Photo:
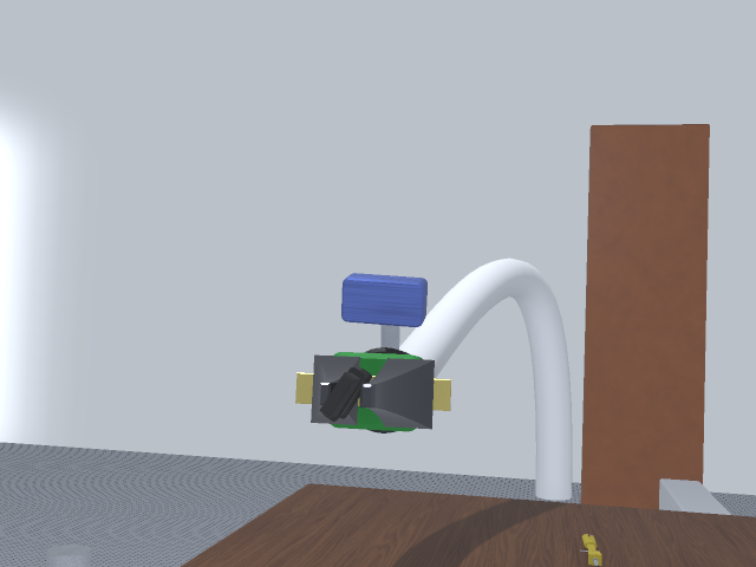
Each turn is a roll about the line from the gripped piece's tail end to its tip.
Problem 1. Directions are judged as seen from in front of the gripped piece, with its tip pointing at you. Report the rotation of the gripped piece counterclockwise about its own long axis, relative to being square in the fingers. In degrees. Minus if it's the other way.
-31
